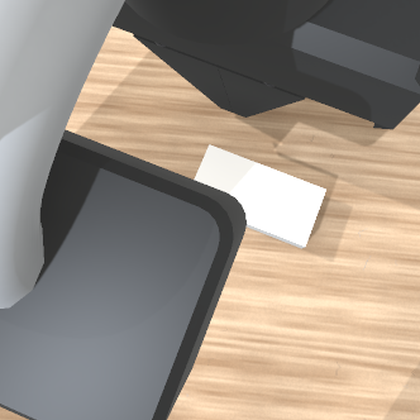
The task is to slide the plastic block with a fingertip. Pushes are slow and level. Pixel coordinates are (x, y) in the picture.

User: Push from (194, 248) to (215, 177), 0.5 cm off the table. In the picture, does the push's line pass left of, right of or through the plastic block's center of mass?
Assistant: Left of it

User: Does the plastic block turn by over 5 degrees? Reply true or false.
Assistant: true
